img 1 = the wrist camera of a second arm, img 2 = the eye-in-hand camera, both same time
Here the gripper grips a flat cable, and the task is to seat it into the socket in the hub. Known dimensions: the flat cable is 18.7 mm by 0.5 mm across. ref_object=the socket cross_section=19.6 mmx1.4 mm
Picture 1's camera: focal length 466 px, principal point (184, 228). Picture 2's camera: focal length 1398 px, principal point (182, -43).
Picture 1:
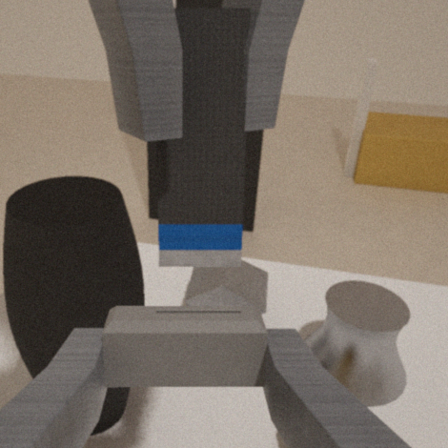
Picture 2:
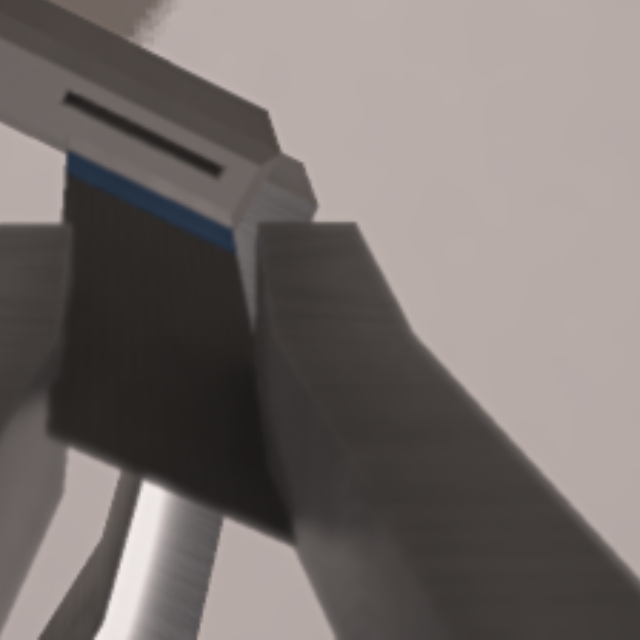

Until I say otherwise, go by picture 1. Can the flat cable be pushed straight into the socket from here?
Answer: Yes. It's lined up and straight, so push it straight in.

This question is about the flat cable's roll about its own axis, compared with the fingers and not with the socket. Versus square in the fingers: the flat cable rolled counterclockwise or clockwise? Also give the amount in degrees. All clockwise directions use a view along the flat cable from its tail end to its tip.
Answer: Clockwise, 29 degrees
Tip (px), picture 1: (200, 266)
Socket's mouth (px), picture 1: (198, 311)
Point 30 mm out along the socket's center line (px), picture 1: (199, 185)
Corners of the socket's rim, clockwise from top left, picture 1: (157, 309), (239, 309), (240, 312), (156, 312)
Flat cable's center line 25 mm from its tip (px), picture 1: (201, 156)
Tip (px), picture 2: (148, 175)
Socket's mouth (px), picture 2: (144, 135)
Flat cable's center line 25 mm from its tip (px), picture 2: (157, 288)
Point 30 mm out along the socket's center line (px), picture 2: (153, 254)
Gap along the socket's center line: 0.011 m
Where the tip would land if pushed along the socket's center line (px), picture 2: (145, 136)
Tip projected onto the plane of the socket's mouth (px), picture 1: (199, 311)
